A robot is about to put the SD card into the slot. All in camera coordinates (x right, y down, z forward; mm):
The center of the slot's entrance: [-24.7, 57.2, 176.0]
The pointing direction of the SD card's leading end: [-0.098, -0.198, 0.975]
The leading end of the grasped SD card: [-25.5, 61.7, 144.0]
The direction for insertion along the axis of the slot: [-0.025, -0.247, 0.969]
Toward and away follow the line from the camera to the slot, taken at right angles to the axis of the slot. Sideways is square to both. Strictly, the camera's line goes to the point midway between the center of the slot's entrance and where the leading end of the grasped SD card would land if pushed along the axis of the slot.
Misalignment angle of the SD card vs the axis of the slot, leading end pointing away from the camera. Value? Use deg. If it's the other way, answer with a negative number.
4
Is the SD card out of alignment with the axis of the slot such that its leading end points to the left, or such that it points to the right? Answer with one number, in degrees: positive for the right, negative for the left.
-3
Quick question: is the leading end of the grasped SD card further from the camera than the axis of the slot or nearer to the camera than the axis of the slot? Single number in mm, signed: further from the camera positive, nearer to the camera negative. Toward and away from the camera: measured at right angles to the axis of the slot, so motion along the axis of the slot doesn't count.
-3
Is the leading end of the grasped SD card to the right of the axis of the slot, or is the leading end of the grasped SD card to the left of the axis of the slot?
Left
